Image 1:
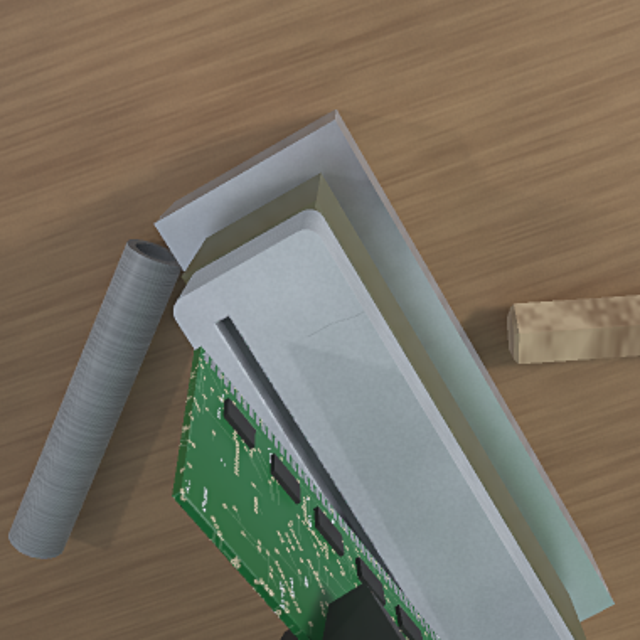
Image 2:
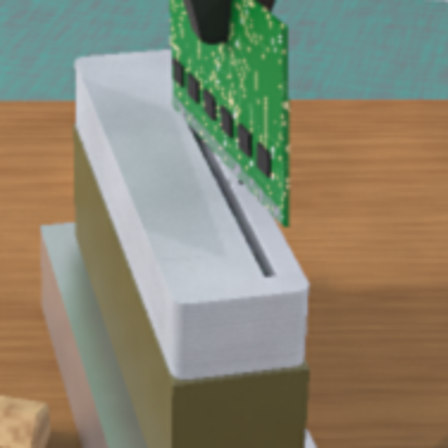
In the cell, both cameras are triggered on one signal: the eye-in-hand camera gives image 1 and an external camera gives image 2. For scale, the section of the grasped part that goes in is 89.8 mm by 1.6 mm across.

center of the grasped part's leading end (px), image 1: [333, 514]
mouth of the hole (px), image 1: [337, 503]
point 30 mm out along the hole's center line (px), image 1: [336, 581]
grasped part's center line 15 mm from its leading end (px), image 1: [339, 559]
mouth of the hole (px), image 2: [224, 184]
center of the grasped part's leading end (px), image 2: [226, 162]
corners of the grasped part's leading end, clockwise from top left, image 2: [175, 110], [180, 109], [286, 223], [280, 224]
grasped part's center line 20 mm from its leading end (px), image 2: [224, 89]
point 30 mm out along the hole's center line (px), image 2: [227, 81]
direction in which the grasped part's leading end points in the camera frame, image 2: [0.03, 0.92, 0.38]
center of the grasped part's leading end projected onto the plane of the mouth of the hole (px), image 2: [225, 187]
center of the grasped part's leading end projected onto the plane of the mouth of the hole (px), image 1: [334, 497]
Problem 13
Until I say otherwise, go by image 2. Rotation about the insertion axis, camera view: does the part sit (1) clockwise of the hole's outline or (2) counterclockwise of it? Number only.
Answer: 2
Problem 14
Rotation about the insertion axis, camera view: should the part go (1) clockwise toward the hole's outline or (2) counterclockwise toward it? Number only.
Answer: 1
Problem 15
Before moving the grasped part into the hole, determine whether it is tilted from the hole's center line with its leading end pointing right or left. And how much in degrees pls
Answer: 3° right
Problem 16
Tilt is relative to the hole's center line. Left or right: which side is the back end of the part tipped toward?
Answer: Left
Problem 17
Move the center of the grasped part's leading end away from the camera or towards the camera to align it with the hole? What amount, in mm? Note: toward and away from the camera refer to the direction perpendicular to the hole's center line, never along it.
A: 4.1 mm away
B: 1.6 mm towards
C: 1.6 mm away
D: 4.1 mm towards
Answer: C
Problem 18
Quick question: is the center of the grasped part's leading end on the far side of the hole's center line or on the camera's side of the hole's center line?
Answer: camera's side
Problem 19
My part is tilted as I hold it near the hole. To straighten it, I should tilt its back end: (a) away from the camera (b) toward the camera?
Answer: b
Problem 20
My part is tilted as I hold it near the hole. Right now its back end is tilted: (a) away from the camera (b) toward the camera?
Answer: a
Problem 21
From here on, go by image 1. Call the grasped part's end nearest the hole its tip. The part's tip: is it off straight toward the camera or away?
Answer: Toward, by 6°.
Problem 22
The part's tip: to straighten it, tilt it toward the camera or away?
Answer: Away, by 6°.
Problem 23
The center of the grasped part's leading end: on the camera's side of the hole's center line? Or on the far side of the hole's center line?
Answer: camera's side
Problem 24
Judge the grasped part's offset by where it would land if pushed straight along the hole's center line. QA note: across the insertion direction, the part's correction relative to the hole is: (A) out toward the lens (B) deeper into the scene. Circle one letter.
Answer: B
